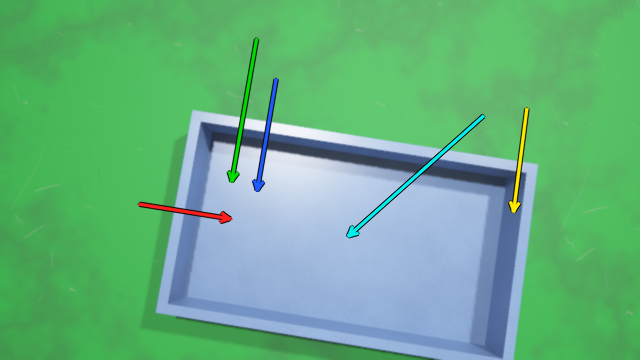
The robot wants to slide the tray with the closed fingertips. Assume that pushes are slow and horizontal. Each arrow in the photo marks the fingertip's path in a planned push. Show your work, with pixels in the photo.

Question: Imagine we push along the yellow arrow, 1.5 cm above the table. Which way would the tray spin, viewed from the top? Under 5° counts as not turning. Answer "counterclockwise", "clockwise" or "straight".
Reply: Center of mass: [346, 236]
Path: [526, 109] to [513, 210]
Looking along the push, its line passes 6.7 cm left of the center of mass.
Pushing on the left turns it clockwise.
Answer: clockwise
